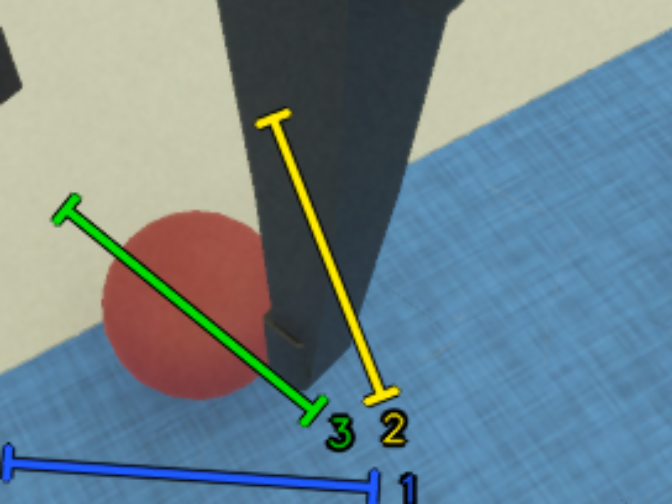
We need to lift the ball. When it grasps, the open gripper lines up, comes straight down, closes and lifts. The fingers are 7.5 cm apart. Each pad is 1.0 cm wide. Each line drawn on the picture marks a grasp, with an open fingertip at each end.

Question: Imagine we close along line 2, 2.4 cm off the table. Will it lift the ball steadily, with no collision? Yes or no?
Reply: No
